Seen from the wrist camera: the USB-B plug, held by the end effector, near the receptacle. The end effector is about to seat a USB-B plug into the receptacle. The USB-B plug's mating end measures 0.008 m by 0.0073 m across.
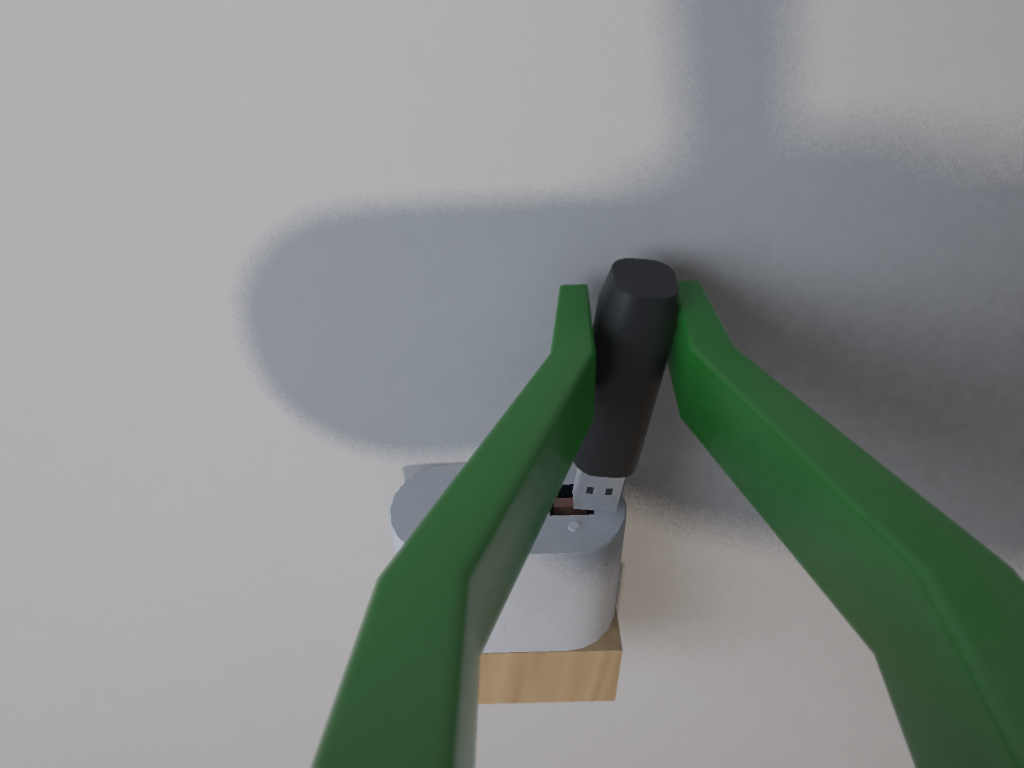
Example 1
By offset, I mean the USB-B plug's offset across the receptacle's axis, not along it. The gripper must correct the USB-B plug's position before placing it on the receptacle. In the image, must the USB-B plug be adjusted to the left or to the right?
To the left

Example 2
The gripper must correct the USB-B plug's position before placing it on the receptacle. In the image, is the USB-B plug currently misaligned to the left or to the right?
To the right

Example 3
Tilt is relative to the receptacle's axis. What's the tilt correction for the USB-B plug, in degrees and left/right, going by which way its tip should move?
6° right

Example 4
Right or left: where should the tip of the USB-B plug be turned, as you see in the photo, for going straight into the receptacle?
right

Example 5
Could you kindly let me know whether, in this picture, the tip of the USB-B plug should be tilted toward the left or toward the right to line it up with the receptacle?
The tip should be tilted toward the right.

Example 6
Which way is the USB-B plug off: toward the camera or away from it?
Away from the camera, 0.8 mm.
